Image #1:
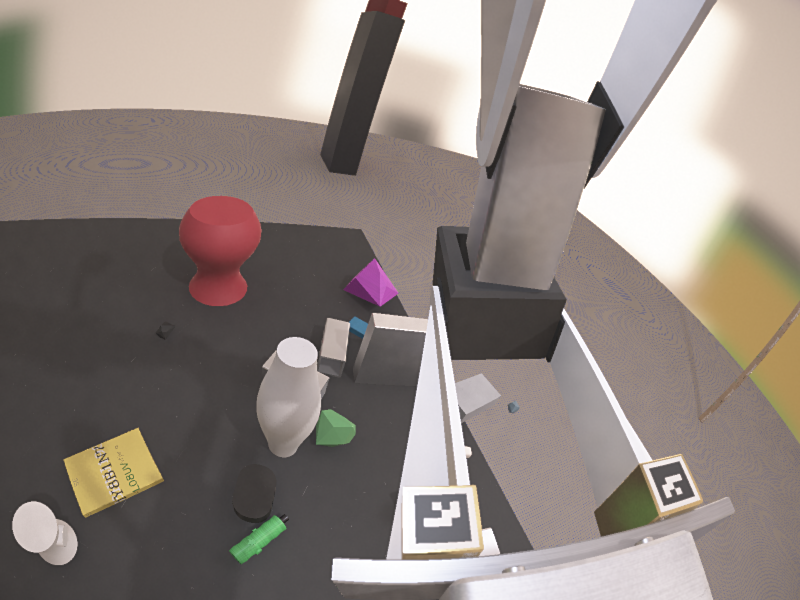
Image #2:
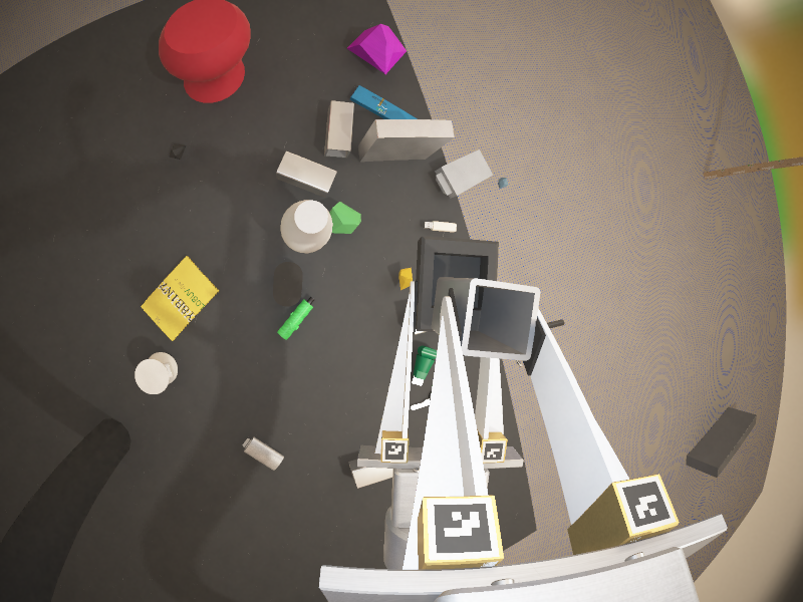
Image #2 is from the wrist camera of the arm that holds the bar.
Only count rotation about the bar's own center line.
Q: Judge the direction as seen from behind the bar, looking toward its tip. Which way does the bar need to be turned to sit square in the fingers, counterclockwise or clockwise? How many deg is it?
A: 4 degrees counterclockwise
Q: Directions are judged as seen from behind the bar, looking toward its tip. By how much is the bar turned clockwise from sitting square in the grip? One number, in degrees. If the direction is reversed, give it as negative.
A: 4
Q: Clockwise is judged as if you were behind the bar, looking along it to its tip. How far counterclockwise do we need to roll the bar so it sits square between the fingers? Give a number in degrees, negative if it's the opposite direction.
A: 4
